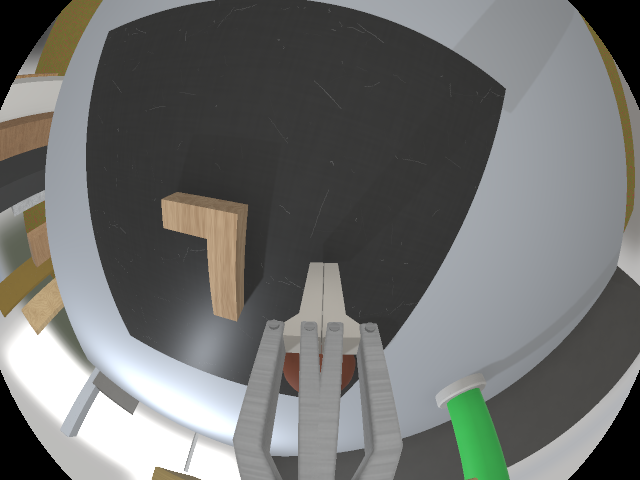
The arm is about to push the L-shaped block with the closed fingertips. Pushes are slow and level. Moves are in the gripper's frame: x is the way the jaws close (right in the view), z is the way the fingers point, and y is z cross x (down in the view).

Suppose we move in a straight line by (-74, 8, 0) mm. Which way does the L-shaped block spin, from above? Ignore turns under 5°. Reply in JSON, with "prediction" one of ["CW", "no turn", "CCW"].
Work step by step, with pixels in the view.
The push goes from (323, 271) to (221, 274).
In the view, it goes mostly left.
The center of mass is at (216, 252).
The push's line passes below the center of mass.
Pushing left, below the center of mass, turns it clockwise.
Answer: {"prediction": "CW"}

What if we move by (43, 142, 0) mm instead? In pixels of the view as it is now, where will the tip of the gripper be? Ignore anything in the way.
(359, 377)
